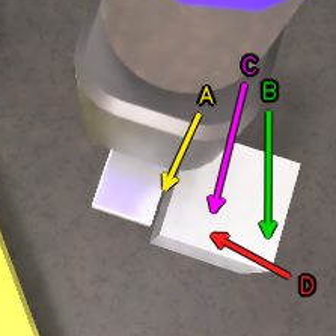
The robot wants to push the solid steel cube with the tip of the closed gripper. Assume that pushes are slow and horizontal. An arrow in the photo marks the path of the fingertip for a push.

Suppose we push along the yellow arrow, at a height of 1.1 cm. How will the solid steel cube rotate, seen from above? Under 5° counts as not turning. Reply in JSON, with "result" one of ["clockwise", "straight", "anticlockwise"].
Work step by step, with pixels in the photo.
The push goes from (198, 114) to (165, 188).
In the photo, it goes mostly down.
The center of mass is at (218, 206). Projected to the push's height, it's at (212, 210).
The push's line passes left of the center of mass.
Pushing down, left of the center of mass, turns it counterclockwise.
Answer: {"result": "anticlockwise"}
